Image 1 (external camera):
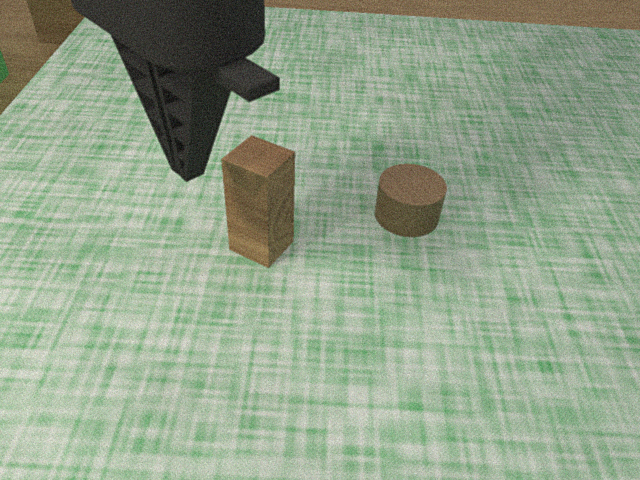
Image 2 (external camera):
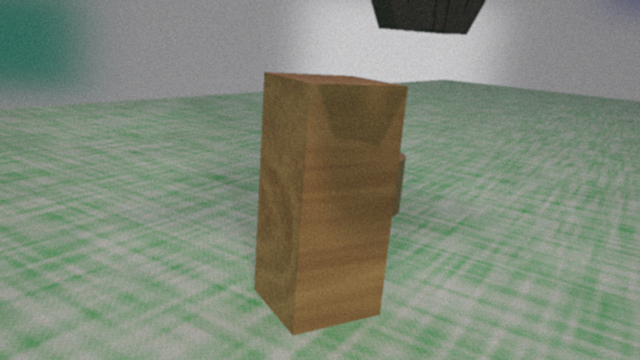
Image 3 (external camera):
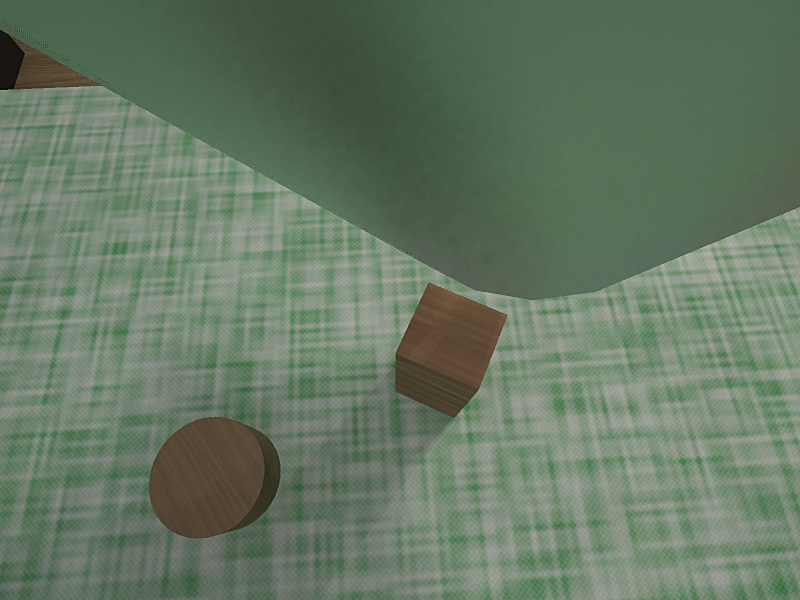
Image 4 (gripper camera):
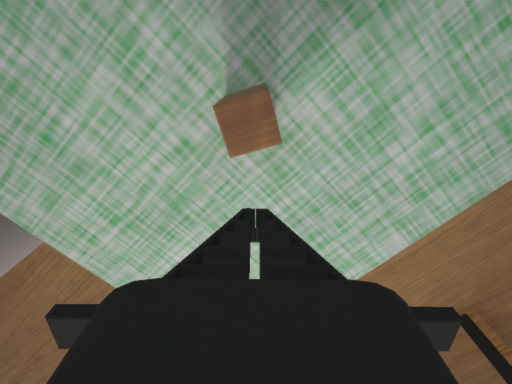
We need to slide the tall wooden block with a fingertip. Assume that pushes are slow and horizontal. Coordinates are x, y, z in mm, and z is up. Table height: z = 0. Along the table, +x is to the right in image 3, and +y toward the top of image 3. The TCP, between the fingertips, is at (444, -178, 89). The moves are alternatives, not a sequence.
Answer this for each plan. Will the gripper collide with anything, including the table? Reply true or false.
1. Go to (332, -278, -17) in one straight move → true
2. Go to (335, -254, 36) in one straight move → true
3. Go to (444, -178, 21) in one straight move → false
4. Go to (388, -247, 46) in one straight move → true
